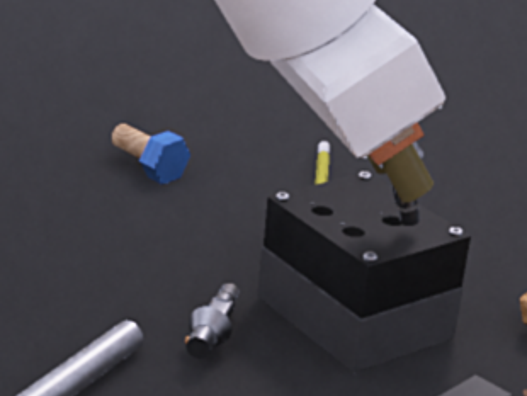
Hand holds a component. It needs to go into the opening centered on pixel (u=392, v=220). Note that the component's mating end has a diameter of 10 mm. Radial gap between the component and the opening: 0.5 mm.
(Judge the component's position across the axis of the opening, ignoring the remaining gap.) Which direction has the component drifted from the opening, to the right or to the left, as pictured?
It has drifted to the right.
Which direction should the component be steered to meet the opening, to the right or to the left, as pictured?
It should be steered to the left.
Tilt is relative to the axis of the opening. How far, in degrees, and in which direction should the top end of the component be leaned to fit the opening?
15° to the right
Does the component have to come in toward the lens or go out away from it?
out
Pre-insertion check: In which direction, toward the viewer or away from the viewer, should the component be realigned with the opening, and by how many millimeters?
Away from the viewer, 11 mm
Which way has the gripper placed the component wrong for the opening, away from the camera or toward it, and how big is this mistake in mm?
Toward the camera, 11 mm.
